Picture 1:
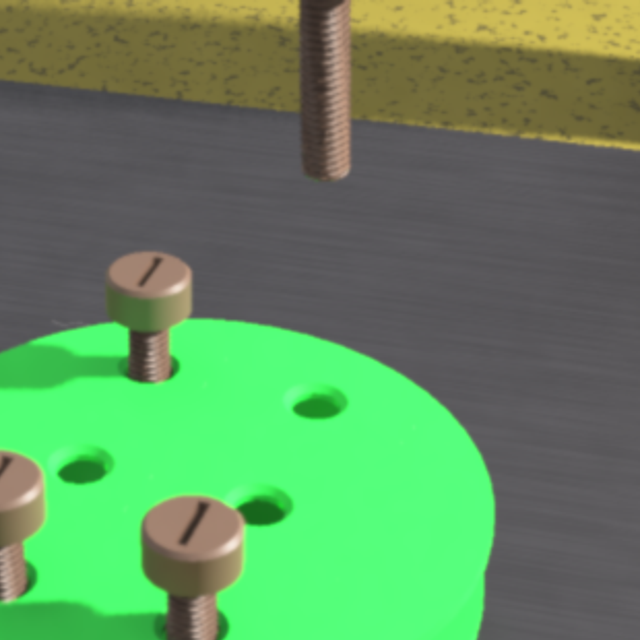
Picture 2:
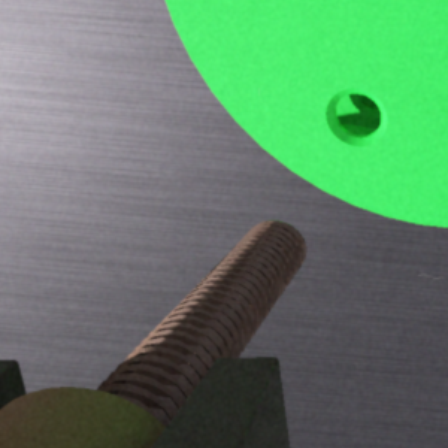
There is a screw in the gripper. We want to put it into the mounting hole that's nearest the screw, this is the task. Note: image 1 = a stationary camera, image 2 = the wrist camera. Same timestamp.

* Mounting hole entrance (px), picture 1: (315, 401)
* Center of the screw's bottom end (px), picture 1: (325, 169)
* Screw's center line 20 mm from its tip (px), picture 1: (325, 97)
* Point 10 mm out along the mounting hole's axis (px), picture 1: (317, 369)
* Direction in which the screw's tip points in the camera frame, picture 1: [0.09, 0.71, 0.70]
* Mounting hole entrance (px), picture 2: (356, 118)
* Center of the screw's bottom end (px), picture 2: (277, 247)
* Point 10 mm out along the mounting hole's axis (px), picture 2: (347, 131)
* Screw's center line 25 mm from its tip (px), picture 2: (225, 310)
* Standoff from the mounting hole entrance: 67.1 mm
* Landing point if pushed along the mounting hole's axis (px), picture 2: (361, 123)
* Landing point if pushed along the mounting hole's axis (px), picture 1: (312, 397)
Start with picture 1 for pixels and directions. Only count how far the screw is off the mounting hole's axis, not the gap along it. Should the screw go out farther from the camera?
No
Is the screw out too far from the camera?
Yes
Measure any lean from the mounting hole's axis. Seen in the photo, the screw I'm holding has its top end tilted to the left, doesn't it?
Yes
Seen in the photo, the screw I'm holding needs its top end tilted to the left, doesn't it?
No
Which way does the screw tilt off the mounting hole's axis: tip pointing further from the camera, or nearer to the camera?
Further
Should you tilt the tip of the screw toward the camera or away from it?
toward
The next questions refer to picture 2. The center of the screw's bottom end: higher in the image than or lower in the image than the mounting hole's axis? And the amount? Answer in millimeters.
1.7 mm lower
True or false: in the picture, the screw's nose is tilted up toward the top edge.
False
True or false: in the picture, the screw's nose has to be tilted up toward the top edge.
True
